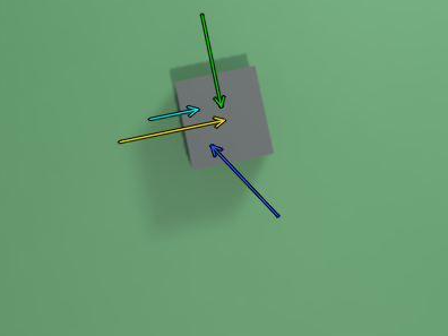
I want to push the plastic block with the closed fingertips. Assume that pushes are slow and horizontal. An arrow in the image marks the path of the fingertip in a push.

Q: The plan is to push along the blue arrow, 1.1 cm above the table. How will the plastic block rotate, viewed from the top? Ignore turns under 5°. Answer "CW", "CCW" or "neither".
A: CW
